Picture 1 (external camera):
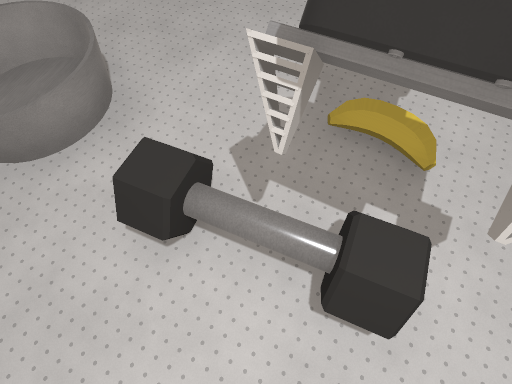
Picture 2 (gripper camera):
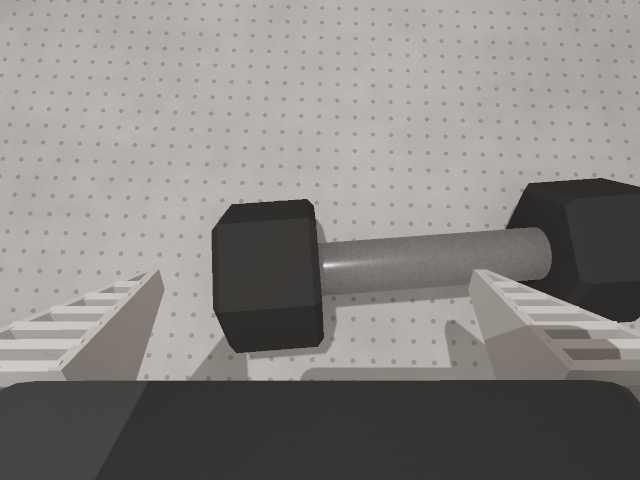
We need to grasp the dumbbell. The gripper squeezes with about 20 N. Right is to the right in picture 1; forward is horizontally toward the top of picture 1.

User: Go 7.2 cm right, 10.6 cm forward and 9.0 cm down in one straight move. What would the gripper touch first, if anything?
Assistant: The banana
